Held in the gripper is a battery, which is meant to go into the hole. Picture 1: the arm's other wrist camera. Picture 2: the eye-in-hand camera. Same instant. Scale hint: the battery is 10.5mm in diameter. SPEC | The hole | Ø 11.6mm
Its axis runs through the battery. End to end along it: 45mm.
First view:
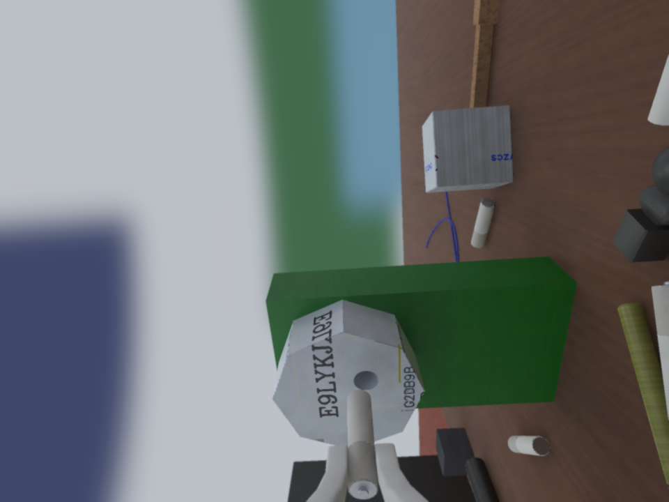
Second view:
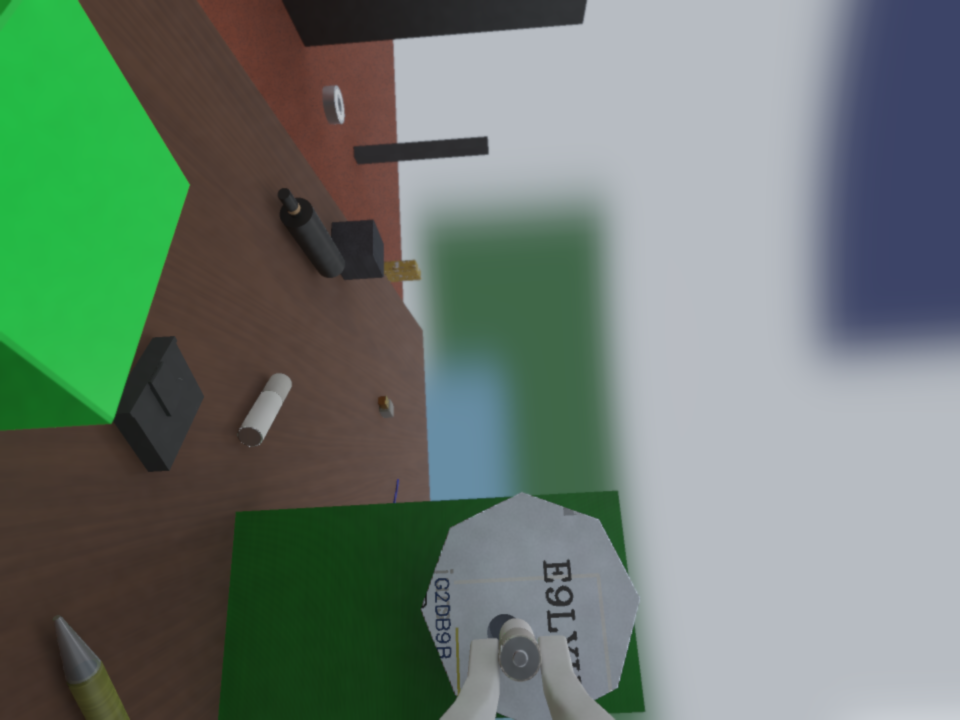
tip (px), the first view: [359, 398]
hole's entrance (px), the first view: [365, 380]
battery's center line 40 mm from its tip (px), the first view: [362, 479]
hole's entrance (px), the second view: [504, 632]
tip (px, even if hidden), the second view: [516, 636]
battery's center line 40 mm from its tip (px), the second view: [519, 655]
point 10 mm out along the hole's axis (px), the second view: [504, 636]
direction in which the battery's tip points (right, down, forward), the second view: [0.04, 0.32, 0.95]
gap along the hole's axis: 11.0 mm
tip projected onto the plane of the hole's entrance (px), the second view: [516, 633]
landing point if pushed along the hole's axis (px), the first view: [357, 380]
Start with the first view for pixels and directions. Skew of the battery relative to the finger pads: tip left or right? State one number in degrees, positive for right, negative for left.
+1
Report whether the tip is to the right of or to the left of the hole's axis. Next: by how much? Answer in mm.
left, 3.8 mm
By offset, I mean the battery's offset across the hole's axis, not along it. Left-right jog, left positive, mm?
-3.8 mm
